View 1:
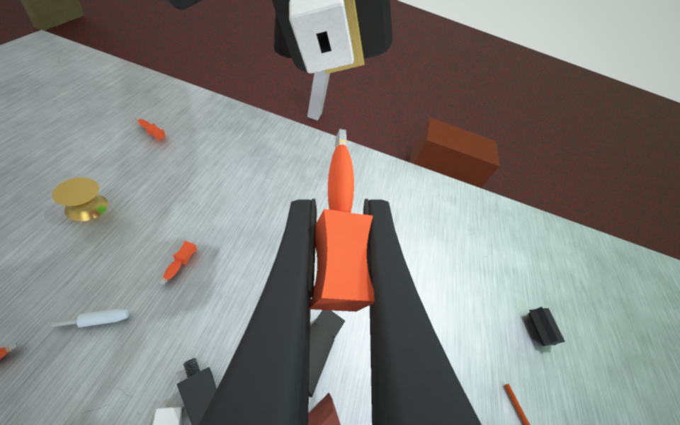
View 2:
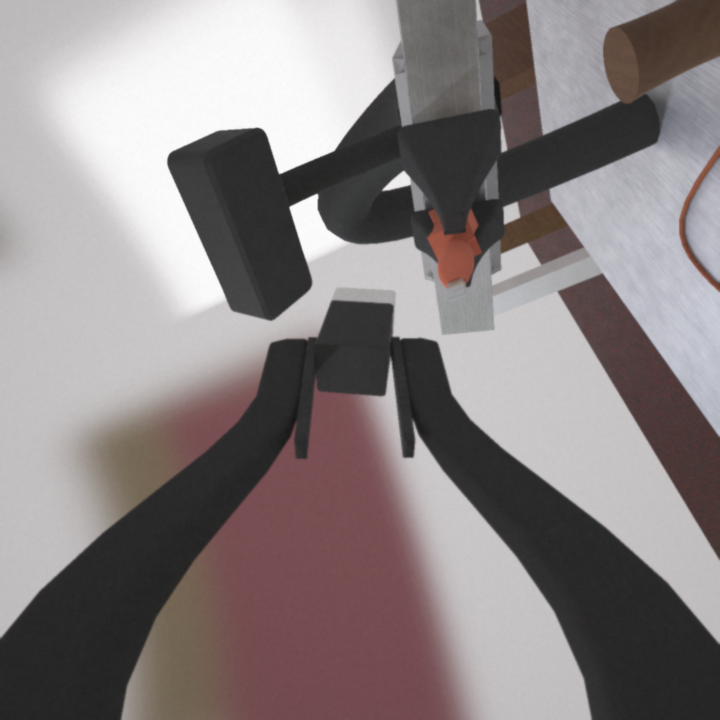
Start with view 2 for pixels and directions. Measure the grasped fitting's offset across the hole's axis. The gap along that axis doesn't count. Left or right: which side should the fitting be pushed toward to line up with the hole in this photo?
left
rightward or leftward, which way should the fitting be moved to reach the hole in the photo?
leftward
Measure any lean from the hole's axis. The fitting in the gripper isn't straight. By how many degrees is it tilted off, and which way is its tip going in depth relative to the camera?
5°, tip away from the camera
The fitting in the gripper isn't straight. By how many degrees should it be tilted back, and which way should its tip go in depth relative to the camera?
5°, tip toward the camera
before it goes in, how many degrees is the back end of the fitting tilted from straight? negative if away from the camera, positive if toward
+5°
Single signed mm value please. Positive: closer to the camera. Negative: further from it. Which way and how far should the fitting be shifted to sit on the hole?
-1.5
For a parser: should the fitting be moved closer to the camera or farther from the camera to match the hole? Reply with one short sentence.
It should be moved farther from the camera.
